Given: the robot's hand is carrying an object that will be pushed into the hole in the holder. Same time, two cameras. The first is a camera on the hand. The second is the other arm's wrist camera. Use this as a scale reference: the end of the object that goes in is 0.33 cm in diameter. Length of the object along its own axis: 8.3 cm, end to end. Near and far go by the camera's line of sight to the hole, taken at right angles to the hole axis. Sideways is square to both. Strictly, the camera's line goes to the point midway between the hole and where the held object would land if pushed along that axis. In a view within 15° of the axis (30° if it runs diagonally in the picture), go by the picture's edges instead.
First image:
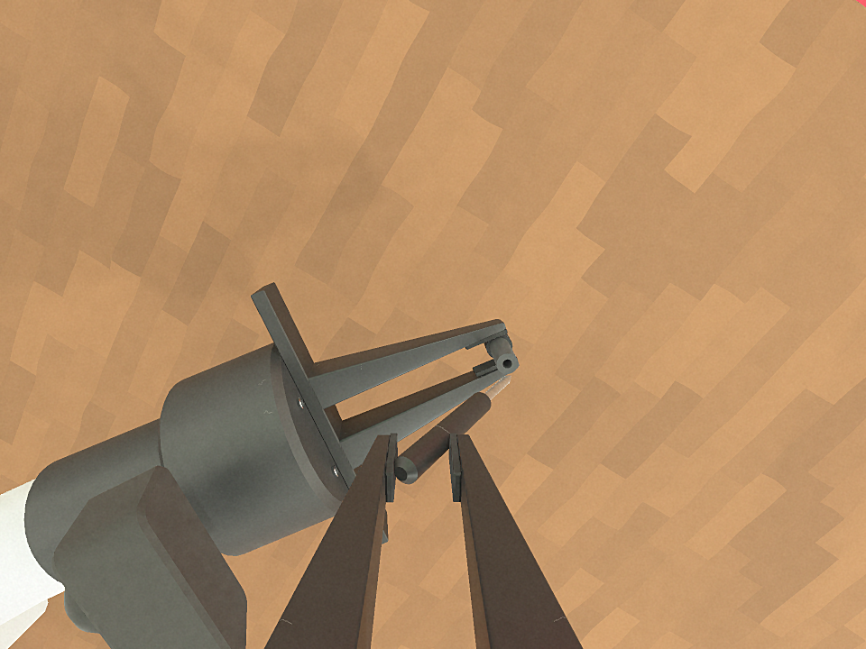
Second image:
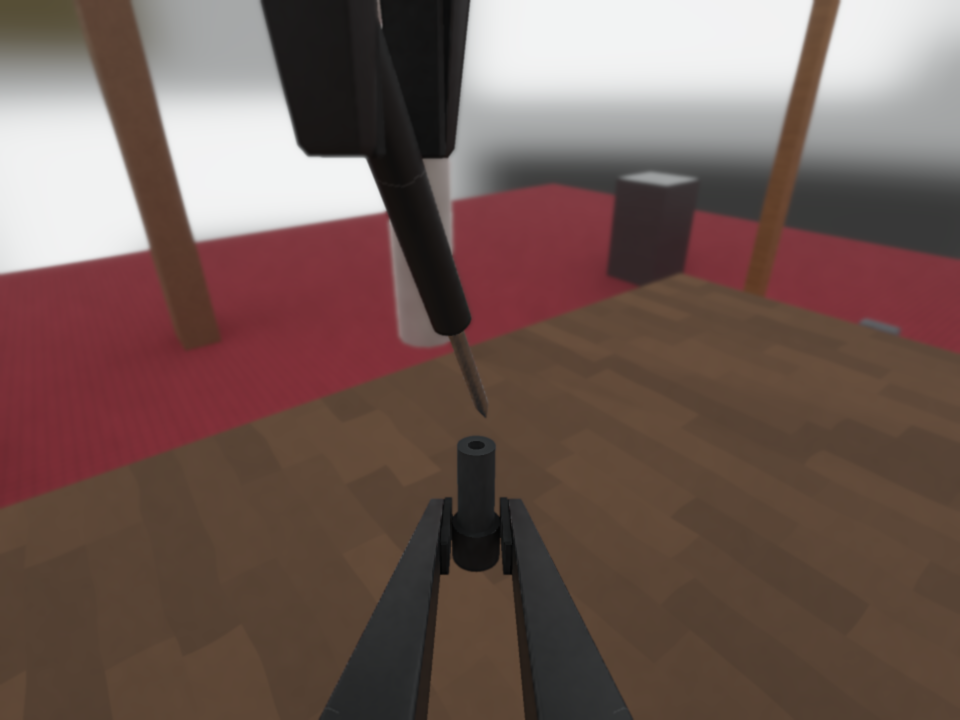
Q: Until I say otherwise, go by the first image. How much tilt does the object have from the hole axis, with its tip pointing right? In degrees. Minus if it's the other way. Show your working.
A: Tip at (510, 376)
50 mm back along its center line: (457, 423)
If it were straight, that would be at (540, 440)
The difference has a component of 69.2 px left
At about 3.27 px/mm, that's 69.2 / 3.27 = 21.2 mm
Its rear end leans asin(21.2 / 50) = 25° that way, so its tip points right
So: 25
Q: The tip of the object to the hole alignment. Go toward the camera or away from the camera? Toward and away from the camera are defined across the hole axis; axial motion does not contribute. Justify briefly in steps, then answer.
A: The first image: tip at (510, 376), hole at (507, 363)
The second image: tip at (486, 417), hole at (476, 445)
Let g be the gap along the axis, d the offset away from the first image's camera, and s the offset to the right in the first image
s ≈ -0.9 mm
In the first image it looks 4.9 mm out along the axis: 0.4 g + 0.92 d + 0.01 s = 4.9
In the second image it looks 6.2 mm out along the axis: 0.86 g + 0.04 d + 0.5 s = 6.2
Solving: g = 7.6 mm, d = 2.0 mm
So: Toward
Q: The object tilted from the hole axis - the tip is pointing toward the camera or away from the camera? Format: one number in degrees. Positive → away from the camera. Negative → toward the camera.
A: 16
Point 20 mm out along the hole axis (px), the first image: (516, 383)
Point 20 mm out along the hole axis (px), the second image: (476, 365)
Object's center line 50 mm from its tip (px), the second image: (421, 235)
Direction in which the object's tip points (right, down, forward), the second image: [0.22, 0.66, 0.72]
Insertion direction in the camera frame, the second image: [0.00, 0.94, 0.35]
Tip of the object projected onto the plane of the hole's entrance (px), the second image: (485, 446)
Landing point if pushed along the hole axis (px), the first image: (507, 369)
